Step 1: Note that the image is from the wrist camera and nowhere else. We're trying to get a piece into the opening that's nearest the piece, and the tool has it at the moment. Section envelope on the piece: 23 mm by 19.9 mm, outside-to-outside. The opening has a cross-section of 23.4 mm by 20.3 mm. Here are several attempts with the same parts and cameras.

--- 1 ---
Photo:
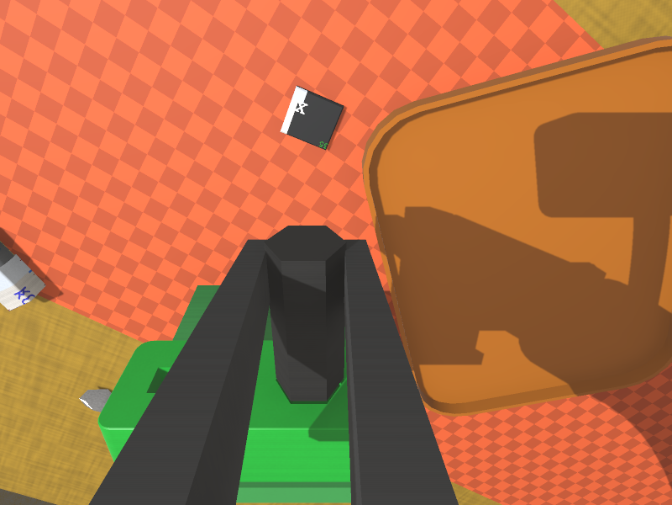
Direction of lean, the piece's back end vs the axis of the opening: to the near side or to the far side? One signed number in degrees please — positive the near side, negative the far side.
0
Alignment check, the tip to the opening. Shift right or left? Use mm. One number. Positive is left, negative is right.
0.0
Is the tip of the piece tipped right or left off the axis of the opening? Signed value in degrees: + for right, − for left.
0
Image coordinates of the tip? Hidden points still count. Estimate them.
(310, 377)
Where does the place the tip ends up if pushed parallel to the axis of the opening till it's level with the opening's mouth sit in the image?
(310, 379)

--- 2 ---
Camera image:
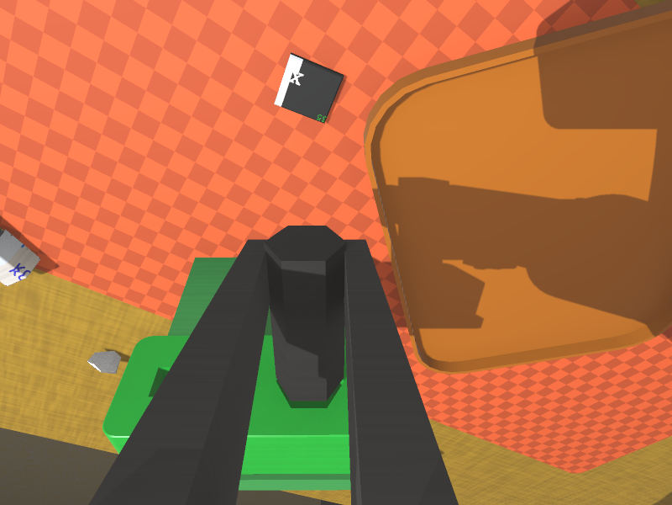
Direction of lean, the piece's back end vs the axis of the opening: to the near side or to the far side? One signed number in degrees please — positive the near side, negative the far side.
-10
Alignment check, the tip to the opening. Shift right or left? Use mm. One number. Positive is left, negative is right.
0.0
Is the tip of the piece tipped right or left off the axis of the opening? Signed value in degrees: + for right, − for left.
-1
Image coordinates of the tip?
(309, 377)
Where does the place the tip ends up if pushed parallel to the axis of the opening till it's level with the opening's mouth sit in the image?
(310, 380)

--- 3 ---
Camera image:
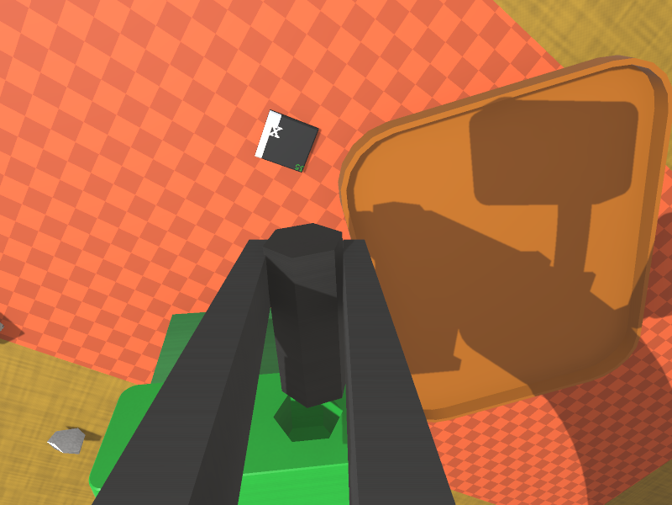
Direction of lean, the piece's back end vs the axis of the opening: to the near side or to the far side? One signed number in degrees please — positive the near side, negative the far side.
-4
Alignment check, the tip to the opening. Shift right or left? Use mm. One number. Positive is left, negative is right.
2.8
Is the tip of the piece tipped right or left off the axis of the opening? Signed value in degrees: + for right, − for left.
3
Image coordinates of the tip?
(315, 381)
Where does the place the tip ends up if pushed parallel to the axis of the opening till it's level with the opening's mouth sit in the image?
(316, 402)

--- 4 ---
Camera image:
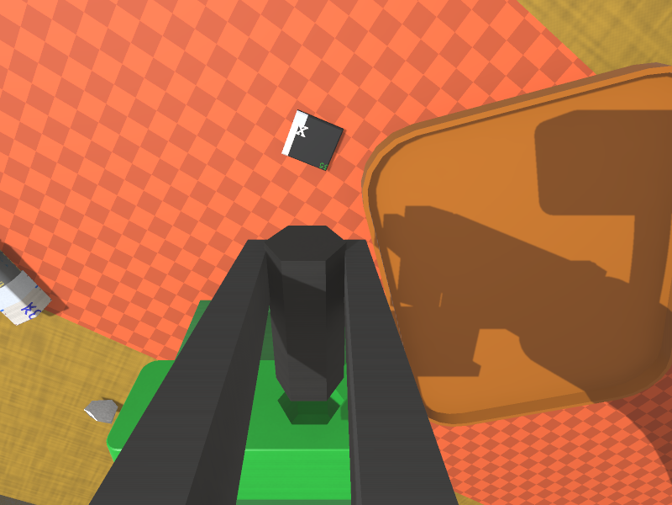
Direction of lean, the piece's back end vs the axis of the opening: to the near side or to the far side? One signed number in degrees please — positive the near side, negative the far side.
0
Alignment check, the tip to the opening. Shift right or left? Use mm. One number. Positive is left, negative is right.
0.0
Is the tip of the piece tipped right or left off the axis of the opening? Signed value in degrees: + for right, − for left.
0
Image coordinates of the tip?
(309, 377)
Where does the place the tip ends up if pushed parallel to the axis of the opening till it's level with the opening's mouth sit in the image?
(310, 400)

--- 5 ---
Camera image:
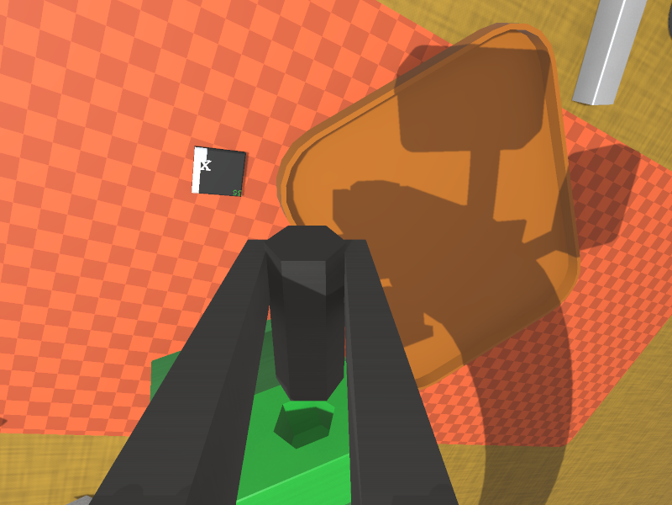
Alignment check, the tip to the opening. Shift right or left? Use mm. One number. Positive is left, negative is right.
6.0
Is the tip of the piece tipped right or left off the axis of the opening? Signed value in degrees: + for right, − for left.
-10
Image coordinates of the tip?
(309, 377)
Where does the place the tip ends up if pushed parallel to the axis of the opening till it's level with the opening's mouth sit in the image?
(320, 413)

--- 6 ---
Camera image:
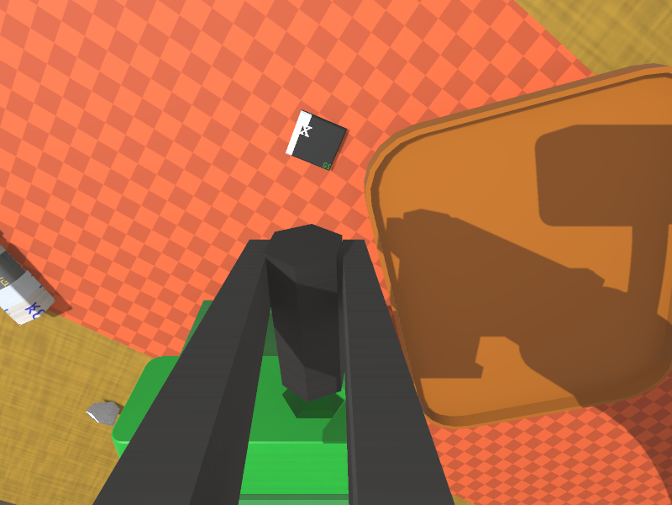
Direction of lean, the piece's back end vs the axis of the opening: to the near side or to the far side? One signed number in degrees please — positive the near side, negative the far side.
3
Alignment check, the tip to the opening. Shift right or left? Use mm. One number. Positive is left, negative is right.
0.0
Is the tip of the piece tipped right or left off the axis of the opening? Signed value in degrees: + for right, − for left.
2
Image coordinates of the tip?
(314, 374)
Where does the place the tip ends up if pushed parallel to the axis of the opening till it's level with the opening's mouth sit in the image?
(315, 394)

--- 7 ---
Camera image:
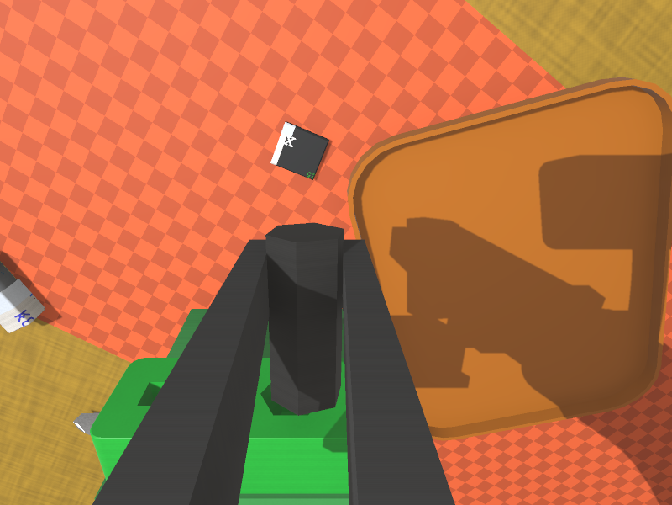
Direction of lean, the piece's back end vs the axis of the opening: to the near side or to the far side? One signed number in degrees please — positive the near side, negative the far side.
-9
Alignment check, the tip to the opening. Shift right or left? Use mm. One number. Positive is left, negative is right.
4.7
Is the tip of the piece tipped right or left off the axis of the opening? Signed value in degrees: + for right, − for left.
-1
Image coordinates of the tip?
(307, 392)
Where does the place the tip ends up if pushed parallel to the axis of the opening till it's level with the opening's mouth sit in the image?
(308, 423)

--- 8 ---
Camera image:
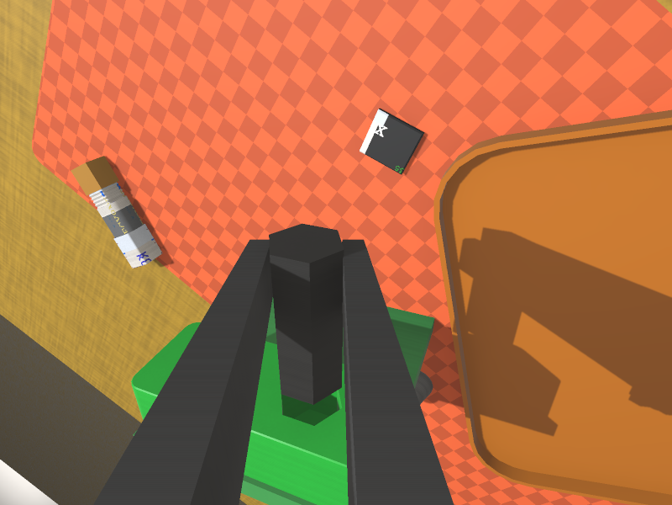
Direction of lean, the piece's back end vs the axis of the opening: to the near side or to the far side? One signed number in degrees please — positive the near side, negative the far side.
0
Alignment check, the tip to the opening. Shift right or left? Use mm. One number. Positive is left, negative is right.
0.0
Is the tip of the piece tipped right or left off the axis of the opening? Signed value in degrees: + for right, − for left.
0
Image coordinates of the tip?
(310, 377)
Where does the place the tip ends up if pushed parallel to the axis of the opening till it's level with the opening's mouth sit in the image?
(310, 397)
